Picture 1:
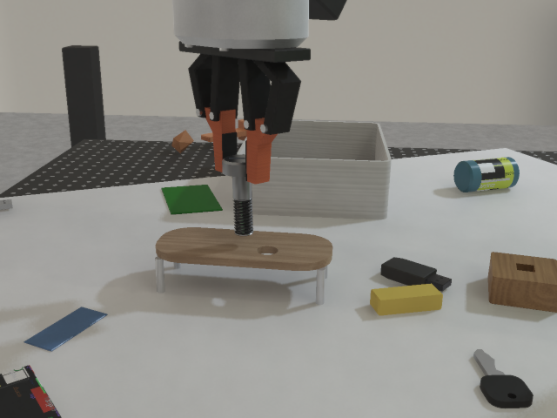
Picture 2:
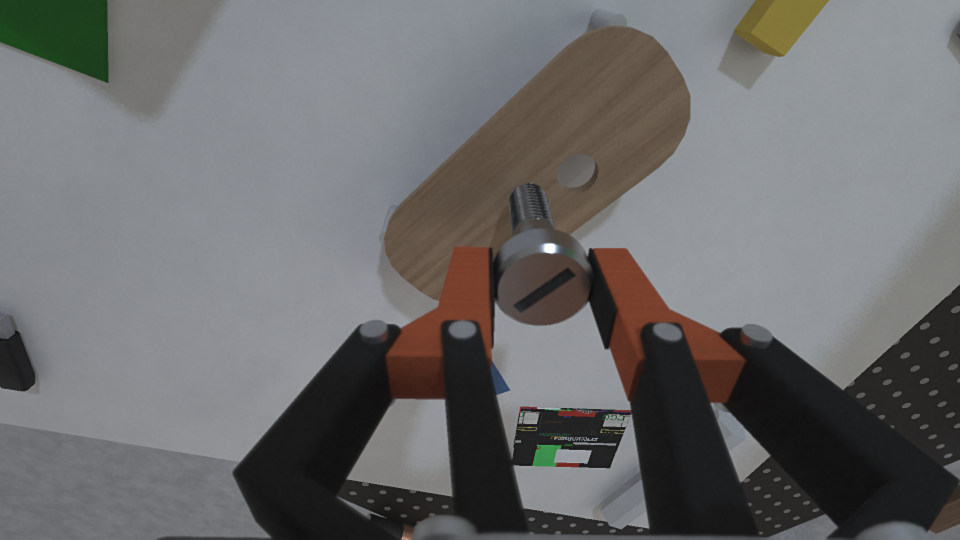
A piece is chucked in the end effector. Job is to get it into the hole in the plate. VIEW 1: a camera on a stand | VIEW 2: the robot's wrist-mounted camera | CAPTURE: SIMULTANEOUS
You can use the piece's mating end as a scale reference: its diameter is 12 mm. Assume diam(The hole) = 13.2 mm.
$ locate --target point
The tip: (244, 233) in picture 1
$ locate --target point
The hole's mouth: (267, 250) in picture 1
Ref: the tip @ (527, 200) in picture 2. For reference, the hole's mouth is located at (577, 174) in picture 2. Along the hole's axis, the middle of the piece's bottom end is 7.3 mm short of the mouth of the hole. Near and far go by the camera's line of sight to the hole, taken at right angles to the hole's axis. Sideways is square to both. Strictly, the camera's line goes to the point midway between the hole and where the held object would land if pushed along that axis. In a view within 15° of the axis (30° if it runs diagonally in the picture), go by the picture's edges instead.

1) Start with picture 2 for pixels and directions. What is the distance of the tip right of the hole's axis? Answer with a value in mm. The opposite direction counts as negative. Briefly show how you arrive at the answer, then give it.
Tip at (527, 200), hole at (577, 174)
Gap along the axis ≈ 7.3 mm
Pushed straight in, it lands at (525, 190)
Its miss has a component of 54.5 px left
Scale that way ≈ 3.21 px/mm
Offset = 54.5 / 3.21 = 17.0 mm
=> -17.0
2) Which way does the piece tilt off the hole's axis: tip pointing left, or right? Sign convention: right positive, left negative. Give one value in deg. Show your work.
Tip at (527, 200)
30 mm back along its center line: (536, 250)
If it were straight, that would be at (540, 249)
The difference has a component of 4.1 px left
At about 3.97 px/mm, that's 4.1 / 3.97 = 1.0 mm
Its tail end leans asin(1.0 / 30) = 2° that way, so its tip points right
=> 2
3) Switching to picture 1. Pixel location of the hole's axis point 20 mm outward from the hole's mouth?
(267, 219)
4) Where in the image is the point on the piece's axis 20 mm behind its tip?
(242, 202)
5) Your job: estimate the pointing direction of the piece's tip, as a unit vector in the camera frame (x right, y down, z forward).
[0.02, 0.95, 0.32]
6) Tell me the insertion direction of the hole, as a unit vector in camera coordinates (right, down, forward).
[-0.01, 0.94, 0.33]
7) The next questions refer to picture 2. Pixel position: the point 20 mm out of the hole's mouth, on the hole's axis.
(591, 200)
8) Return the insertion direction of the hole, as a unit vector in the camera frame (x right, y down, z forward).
[-0.01, -0.55, 0.83]
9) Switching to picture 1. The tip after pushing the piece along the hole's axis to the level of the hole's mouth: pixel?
(244, 244)
